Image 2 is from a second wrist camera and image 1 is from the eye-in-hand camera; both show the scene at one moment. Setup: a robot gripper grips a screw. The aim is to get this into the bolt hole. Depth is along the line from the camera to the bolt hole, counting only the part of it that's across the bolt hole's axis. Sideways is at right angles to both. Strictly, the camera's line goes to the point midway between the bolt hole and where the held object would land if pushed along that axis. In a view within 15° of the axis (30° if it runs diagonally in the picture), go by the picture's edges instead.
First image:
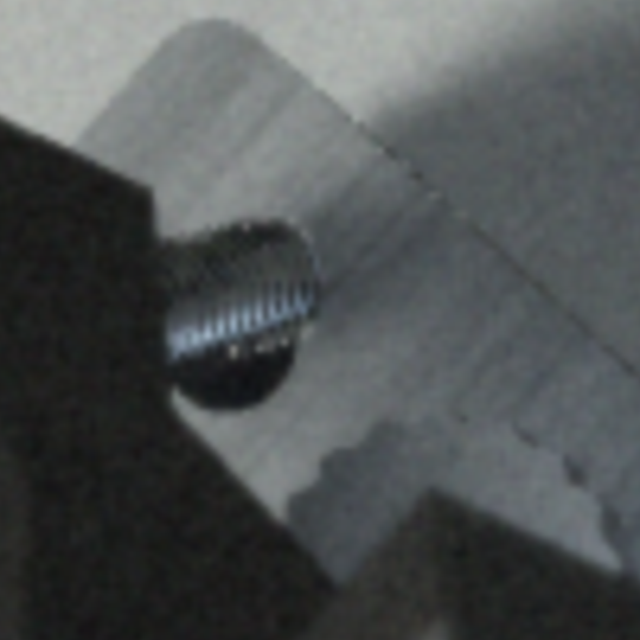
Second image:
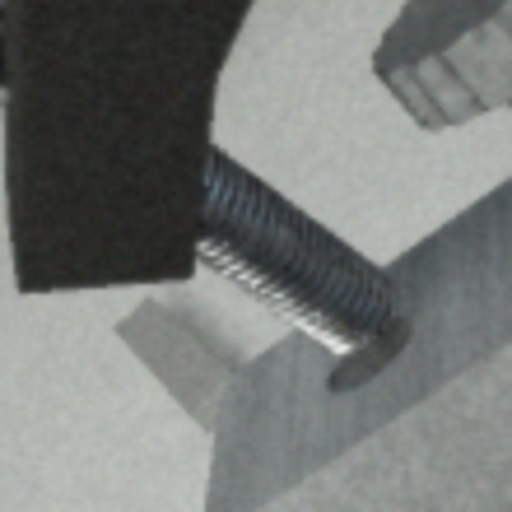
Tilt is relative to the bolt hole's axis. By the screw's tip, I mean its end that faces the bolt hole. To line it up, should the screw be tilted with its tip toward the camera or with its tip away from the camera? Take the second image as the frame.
Tilt it 24° with its tip toward the camera.
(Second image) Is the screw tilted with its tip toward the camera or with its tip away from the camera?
It's tilted 24° with its tip away from the camera.
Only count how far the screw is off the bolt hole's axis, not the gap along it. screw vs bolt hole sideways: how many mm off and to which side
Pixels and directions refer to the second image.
1 mm, right
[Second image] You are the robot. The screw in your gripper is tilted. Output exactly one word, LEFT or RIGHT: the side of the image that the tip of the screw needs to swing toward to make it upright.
LEFT
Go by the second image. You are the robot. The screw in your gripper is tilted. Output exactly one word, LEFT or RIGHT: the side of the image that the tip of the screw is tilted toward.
RIGHT
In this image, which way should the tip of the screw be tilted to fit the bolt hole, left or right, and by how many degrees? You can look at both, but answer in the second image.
Left, 9 degrees
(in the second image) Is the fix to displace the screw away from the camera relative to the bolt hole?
No
